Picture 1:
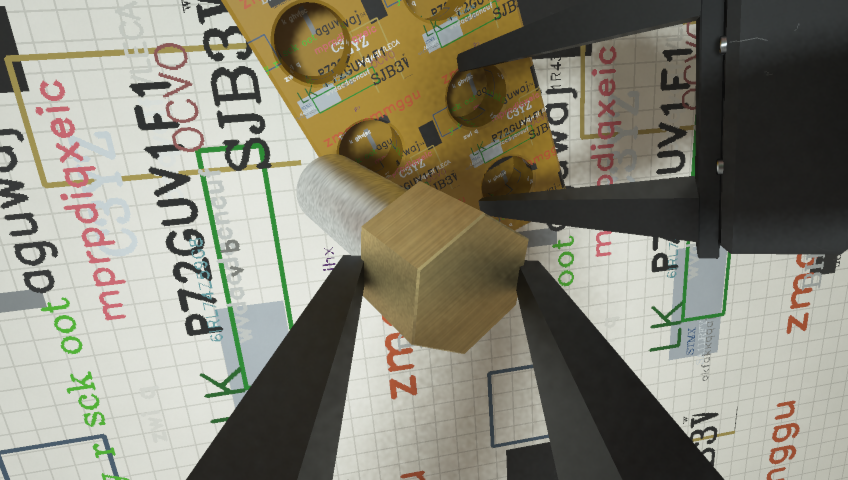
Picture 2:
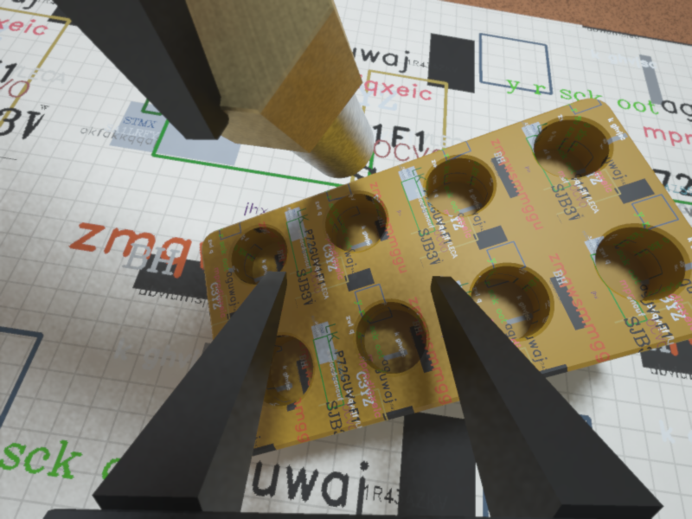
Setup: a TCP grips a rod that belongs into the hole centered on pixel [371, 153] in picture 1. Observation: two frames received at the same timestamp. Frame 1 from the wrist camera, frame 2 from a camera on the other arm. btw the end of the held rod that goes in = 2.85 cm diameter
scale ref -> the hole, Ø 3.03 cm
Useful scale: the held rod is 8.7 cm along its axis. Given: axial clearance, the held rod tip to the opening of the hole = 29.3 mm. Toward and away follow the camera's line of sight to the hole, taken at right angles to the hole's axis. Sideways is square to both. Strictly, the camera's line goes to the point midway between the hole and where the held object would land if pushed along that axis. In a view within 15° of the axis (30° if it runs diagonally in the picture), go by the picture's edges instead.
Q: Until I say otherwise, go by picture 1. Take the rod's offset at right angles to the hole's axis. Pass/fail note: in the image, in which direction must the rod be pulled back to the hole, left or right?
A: Right
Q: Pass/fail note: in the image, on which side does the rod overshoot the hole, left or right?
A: Left
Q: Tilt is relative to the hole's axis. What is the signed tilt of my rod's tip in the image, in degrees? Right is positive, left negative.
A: -18.2°
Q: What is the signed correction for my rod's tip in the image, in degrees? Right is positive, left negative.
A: 18.2°
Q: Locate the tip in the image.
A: [331, 189]
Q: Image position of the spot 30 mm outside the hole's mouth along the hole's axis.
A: [385, 175]
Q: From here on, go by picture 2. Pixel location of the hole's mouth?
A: [354, 221]
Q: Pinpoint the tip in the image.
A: [340, 144]
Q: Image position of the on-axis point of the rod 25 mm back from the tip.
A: [323, 123]
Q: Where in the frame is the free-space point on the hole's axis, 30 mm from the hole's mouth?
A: [340, 191]
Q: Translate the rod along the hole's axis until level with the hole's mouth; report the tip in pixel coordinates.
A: [354, 179]
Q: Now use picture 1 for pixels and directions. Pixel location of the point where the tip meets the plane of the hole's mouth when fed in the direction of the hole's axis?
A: [324, 165]
